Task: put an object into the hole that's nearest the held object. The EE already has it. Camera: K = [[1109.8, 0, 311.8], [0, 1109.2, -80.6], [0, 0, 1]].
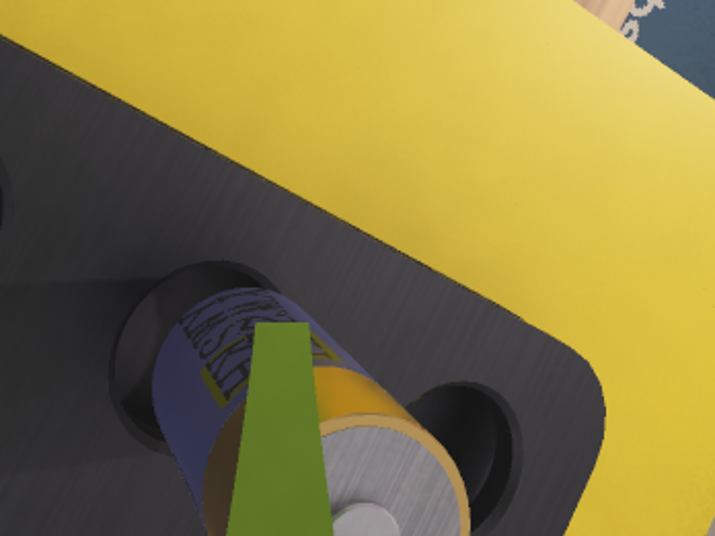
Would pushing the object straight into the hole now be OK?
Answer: Not yet. Swing the object's back end 7° right and 4° down in the image, pivoting on its tip. Move the object 3 mm left. Then slide it straight in.
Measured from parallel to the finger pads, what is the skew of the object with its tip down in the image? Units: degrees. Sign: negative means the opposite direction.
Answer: 4
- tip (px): (240, 378)
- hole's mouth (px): (205, 358)
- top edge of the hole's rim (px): (205, 269)
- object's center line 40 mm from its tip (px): (325, 500)
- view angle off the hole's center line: 29°
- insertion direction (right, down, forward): [-0.41, -0.02, 0.91]
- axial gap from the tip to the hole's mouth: 8 mm
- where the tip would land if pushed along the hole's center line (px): (221, 355)
